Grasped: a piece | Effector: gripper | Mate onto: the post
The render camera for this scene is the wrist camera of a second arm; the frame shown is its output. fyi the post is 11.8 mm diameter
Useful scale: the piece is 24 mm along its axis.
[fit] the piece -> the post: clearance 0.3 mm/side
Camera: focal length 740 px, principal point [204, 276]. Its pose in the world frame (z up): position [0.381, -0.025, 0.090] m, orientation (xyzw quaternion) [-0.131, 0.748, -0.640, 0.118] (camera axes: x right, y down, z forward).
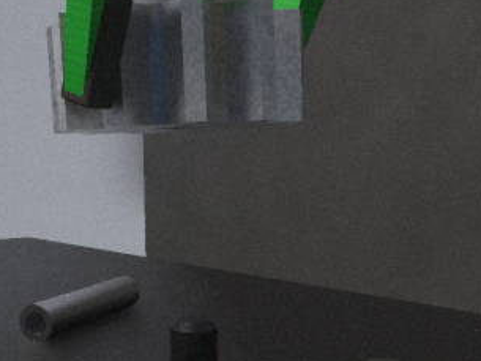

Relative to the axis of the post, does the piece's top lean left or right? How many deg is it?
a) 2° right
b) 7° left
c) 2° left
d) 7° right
c

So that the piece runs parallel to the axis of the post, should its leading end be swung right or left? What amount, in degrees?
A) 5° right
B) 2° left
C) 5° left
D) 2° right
B

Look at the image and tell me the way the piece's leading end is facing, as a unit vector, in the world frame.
[-0.03, -0.02, -1.00]

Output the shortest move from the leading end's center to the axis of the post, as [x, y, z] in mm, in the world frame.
[-3.9, 2.5, 0.0]

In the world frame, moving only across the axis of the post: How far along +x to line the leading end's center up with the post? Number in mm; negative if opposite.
-4

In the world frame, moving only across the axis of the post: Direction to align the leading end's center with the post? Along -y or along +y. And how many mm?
+y, 2 mm
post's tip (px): [193, 319]
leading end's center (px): [179, 128]
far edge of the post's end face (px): [193, 315]
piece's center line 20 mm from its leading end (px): [175, 39]
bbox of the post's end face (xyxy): [177, 315, 209, 322]
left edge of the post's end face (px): [177, 319]
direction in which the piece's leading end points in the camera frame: [0.04, 0.99, 0.16]
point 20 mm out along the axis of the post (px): [192, 235]
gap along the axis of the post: 45 mm
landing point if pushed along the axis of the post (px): [182, 315]
